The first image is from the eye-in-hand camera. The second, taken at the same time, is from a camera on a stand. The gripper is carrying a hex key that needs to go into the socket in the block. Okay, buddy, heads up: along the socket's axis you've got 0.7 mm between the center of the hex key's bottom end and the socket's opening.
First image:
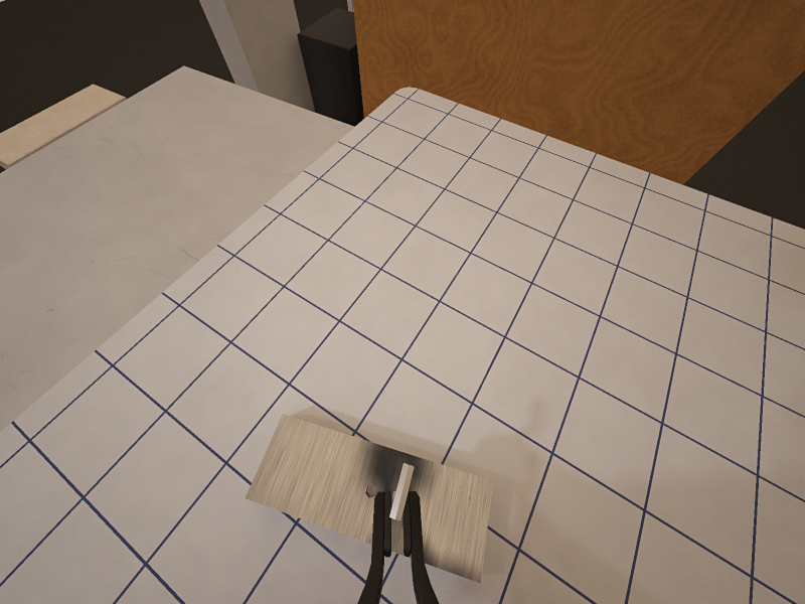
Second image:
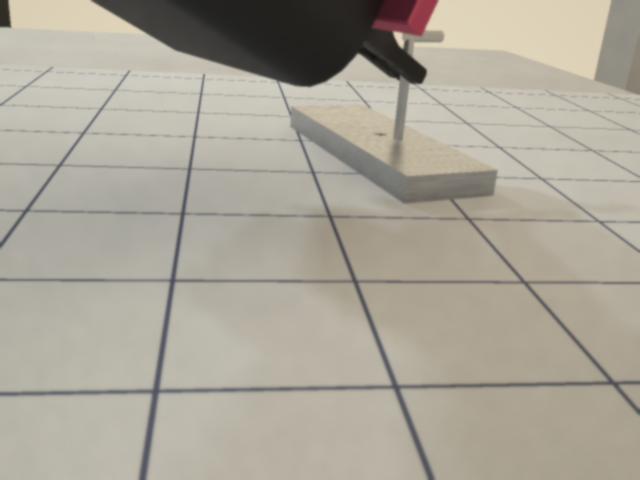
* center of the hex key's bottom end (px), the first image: [397, 495]
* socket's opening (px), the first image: [371, 490]
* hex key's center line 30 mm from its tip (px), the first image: [397, 508]
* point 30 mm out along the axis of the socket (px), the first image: [363, 501]
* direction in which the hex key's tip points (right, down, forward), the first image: [-0.02, 0.46, 0.89]
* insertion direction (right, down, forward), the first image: [-0.02, 0.46, 0.89]
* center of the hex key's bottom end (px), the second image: [397, 139]
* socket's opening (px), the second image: [380, 133]
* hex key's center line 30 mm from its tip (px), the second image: [408, 49]
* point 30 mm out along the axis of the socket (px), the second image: [389, 47]
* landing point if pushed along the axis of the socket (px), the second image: [397, 141]
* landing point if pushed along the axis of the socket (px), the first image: [397, 495]
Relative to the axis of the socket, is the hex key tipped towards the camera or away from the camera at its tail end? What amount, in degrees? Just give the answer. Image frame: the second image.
0°
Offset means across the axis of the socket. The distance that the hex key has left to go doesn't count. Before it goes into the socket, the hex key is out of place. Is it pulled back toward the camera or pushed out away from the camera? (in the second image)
Pulled back
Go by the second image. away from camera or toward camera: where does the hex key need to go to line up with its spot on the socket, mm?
away from camera, 8 mm
